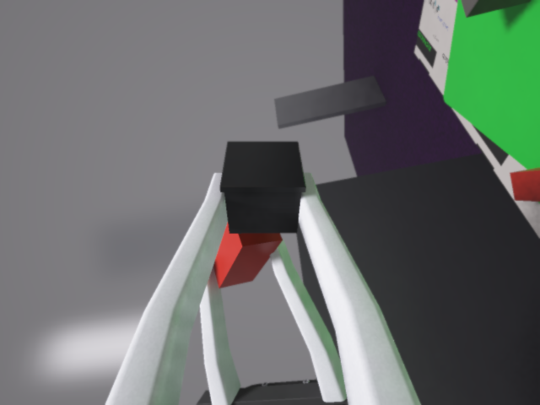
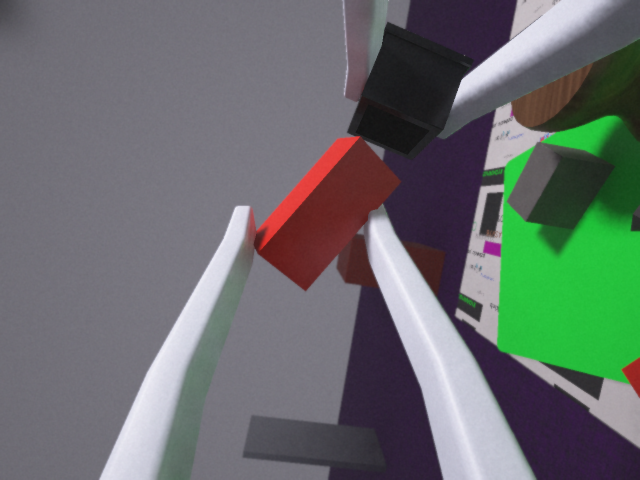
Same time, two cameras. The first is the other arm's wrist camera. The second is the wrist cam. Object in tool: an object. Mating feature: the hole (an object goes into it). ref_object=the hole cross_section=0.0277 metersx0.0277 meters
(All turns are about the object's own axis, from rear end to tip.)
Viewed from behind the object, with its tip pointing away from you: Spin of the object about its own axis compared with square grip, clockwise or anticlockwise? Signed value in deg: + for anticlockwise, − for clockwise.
-21
